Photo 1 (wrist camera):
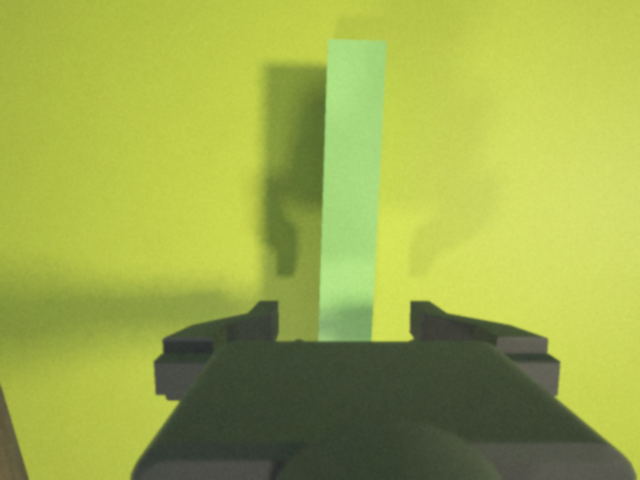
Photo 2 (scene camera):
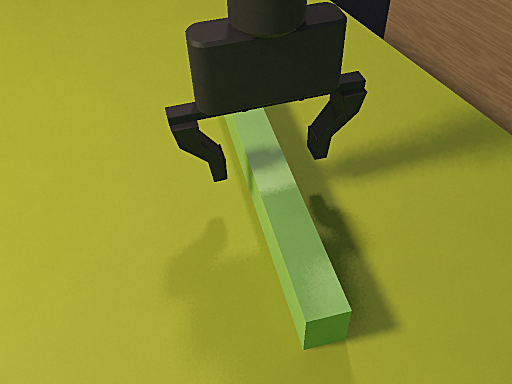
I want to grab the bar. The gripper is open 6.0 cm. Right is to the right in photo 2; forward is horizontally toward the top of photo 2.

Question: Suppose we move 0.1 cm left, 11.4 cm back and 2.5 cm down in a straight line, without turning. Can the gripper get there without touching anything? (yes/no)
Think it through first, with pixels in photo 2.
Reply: Path of the gripper's tip: [268, 162] to [270, 337]
Height above the table: 3.0 cm to 0.5 cm
After 7.4 cm, a finger hits the bar at [314, 226].
Answer: no
